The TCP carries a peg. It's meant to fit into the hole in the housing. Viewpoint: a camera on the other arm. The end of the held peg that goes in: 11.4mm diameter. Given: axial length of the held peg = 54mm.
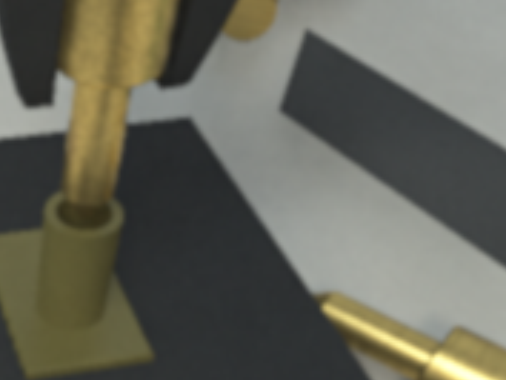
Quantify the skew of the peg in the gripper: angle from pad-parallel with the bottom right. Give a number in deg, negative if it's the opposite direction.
0
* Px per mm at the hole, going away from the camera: 2.7
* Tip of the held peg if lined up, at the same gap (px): (84, 211)
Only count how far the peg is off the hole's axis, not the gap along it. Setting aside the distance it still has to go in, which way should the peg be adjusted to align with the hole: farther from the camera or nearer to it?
Farther
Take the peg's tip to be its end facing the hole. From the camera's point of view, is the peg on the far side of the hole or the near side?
The near side
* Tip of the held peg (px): (83, 216)
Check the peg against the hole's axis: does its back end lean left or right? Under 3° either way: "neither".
neither
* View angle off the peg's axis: 54°
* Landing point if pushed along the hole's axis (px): (83, 216)
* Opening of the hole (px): (84, 212)
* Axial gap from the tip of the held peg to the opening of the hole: 0.2 mm
